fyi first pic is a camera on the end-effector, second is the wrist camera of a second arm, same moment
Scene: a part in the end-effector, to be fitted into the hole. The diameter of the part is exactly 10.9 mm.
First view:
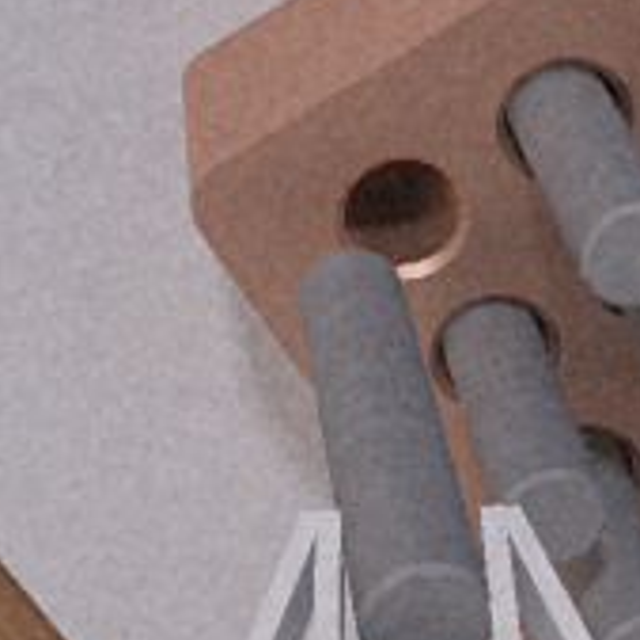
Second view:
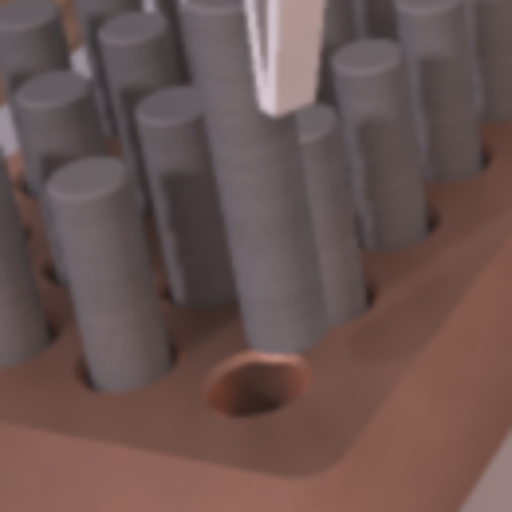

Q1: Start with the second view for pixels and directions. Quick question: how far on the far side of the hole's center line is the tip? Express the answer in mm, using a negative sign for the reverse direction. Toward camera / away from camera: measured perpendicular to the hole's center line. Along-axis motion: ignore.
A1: -5.5

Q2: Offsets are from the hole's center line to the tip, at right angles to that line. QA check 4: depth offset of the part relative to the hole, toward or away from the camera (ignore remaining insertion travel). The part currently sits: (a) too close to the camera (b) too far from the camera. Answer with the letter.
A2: a

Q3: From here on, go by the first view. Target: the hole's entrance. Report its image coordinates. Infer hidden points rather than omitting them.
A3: (403, 217)

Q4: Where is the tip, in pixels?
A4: (350, 292)

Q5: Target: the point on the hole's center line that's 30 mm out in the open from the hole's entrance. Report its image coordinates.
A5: (449, 367)

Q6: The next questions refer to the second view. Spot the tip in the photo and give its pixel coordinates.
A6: (289, 334)

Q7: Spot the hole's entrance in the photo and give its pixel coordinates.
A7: (256, 381)

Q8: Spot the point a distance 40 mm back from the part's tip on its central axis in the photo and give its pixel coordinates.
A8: (242, 72)

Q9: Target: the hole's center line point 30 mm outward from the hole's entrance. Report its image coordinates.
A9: (221, 197)

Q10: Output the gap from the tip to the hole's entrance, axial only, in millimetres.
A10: 10.3 mm

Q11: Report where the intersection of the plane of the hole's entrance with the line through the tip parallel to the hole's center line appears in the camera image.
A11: (300, 396)

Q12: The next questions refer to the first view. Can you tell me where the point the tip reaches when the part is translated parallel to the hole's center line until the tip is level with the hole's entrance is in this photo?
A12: (339, 244)

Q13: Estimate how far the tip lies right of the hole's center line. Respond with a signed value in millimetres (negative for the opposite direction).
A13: -7.6
